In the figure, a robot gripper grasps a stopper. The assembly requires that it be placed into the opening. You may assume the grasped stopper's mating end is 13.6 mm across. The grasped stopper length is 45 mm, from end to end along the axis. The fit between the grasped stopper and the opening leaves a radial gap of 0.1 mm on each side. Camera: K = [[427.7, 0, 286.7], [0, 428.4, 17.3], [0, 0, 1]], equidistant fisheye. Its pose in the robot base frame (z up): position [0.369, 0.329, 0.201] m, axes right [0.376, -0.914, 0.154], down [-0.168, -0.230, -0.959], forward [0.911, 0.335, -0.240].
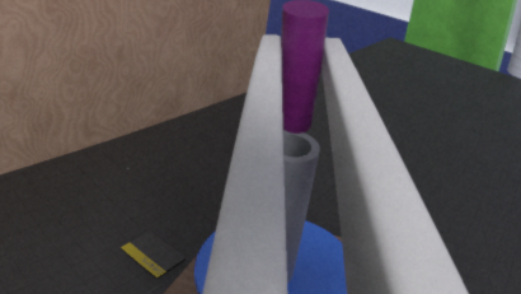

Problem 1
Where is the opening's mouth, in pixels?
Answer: (292, 145)
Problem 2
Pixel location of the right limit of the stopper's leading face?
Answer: (311, 125)
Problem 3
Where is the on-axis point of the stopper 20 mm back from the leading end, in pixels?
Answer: (299, 76)
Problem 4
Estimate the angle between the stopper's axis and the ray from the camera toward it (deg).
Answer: 52
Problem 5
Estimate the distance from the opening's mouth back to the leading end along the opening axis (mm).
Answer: 8
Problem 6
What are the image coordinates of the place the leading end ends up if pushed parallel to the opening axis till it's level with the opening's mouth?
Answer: (292, 141)
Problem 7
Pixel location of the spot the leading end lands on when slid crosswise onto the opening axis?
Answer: (295, 127)
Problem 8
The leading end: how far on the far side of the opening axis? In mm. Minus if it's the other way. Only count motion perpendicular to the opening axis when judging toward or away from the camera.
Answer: 2
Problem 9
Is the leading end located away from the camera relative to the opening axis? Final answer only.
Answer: Yes
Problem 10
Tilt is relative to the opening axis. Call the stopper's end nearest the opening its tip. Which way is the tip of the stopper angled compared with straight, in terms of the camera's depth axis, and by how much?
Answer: Away from the camera, 5°
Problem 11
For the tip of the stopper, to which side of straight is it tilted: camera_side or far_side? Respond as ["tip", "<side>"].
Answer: ["tip", "far_side"]
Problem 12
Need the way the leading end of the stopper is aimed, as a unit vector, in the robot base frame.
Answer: [0.19, -0.02, -0.98]
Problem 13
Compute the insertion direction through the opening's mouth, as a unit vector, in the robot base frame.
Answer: [0.09, 0.00, -1.00]
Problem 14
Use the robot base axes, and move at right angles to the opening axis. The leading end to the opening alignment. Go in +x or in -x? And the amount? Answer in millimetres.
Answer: 2 mm -x
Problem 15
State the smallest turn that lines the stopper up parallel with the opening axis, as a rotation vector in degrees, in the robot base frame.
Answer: [1, 6, 0]
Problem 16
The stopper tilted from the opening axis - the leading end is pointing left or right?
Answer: Right
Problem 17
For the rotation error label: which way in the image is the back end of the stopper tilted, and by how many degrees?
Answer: Left, 3°
